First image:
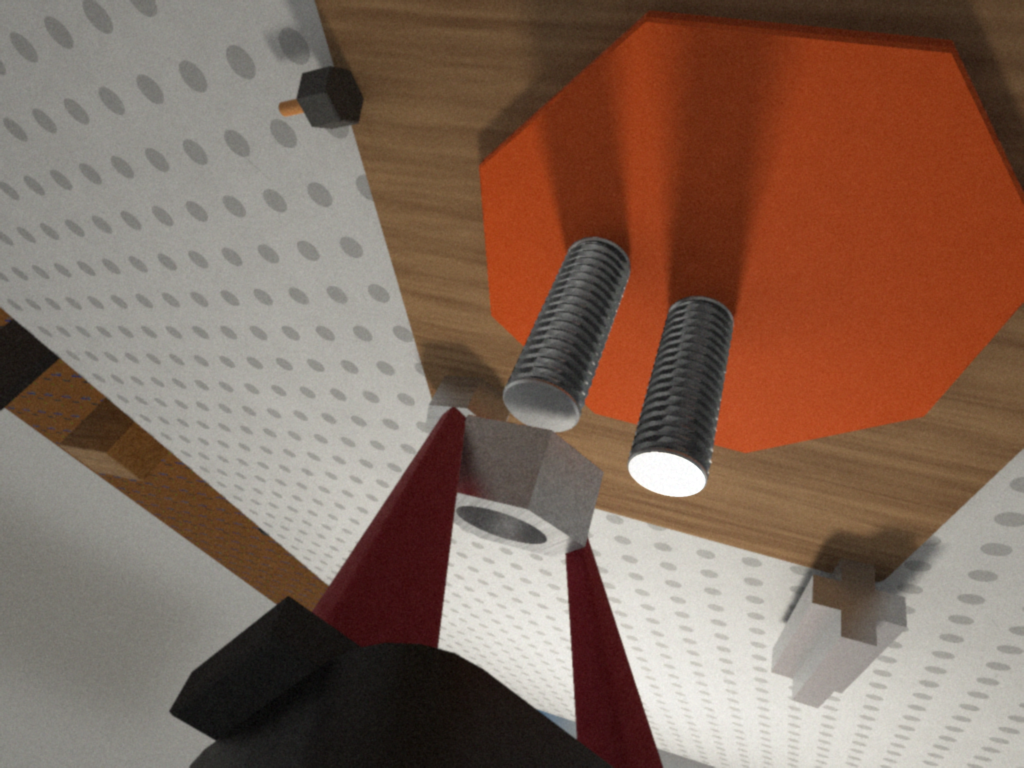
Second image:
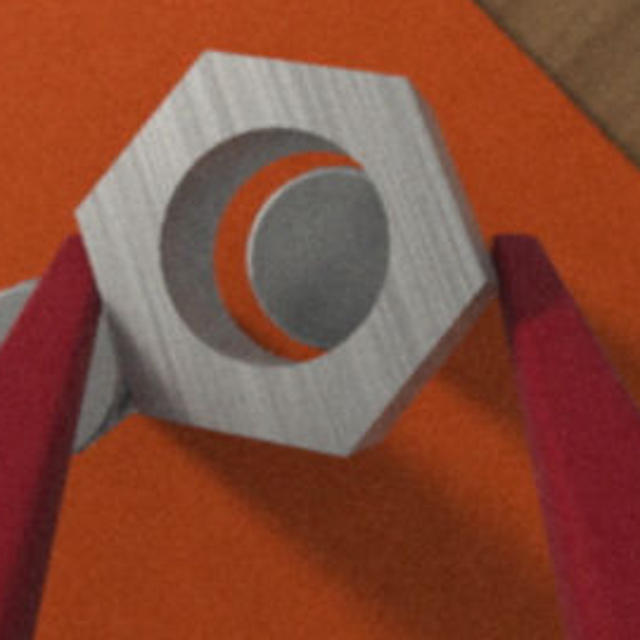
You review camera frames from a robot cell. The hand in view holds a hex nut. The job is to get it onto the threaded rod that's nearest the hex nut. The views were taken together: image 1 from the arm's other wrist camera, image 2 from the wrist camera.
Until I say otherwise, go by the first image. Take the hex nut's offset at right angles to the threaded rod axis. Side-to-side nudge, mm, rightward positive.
-1 mm

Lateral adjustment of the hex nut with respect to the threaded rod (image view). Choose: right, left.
Left

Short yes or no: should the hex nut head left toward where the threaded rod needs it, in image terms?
Yes

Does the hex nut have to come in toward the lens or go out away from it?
in

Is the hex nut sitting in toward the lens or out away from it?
out

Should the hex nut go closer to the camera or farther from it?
Closer

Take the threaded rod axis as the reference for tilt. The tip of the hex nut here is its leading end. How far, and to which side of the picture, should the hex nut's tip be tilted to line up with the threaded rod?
3.7° to the right

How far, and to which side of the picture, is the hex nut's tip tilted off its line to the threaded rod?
3.7° to the left

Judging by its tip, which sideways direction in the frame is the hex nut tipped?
Left

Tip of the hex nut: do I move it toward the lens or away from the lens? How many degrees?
Away from the lens, 8.9°

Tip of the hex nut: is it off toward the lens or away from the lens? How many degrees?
Toward the lens, 8.9°
